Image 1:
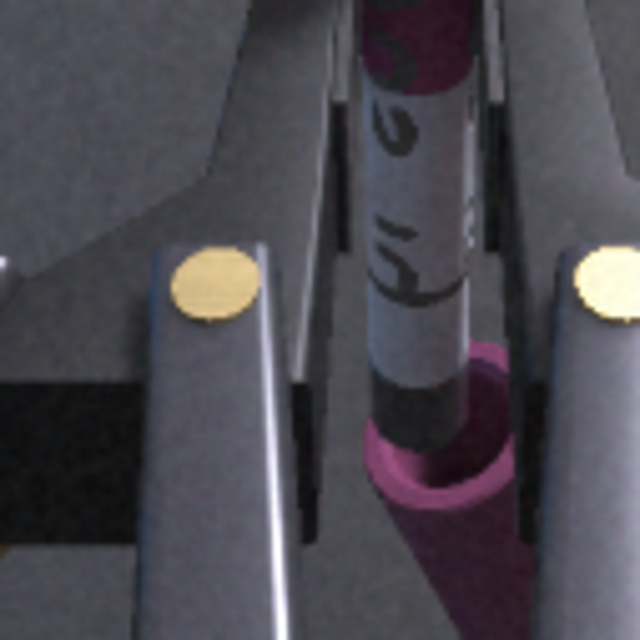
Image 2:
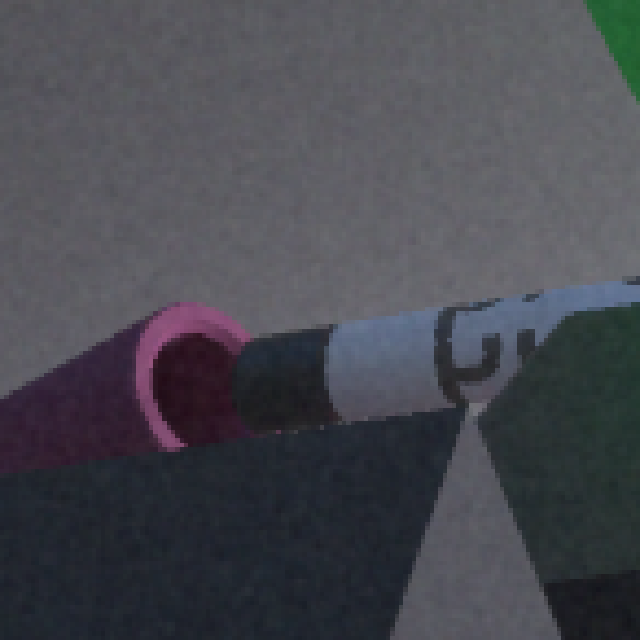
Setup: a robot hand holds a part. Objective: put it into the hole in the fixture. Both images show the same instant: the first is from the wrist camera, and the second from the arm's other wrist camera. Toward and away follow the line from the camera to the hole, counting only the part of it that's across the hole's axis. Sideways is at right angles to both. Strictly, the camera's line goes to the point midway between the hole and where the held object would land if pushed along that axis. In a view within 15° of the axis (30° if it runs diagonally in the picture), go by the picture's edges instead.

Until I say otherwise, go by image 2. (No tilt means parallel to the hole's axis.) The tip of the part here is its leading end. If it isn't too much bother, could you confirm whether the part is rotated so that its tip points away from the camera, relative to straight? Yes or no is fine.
No

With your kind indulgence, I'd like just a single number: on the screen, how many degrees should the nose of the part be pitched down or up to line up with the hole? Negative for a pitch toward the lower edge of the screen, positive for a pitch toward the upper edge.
-18°

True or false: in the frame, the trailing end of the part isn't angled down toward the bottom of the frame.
False

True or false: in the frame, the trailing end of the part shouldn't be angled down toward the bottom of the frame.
True

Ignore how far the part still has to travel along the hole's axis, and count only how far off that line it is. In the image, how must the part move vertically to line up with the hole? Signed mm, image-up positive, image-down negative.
+1.6 mm

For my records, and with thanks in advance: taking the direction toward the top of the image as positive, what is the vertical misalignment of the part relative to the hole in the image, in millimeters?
-1.6 mm

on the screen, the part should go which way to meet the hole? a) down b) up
b

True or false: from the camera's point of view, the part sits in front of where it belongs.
True

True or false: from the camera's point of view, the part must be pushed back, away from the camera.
True
